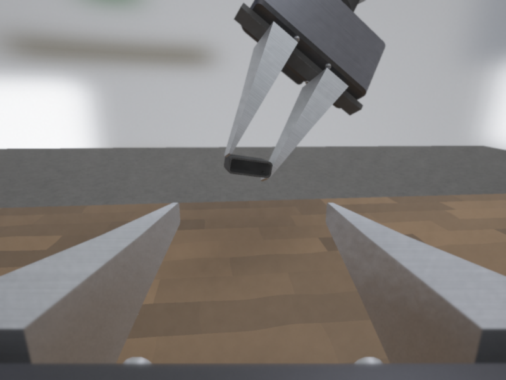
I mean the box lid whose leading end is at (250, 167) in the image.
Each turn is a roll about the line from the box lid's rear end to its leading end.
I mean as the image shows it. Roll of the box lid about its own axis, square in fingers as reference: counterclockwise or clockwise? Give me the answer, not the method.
counterclockwise
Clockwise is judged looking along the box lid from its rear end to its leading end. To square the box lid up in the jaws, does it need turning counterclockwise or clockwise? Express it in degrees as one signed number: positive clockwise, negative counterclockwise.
-26
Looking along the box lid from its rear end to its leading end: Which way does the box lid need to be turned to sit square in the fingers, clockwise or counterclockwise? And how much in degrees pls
26° counterclockwise
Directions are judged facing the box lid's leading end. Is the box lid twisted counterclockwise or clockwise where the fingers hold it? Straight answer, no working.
counterclockwise
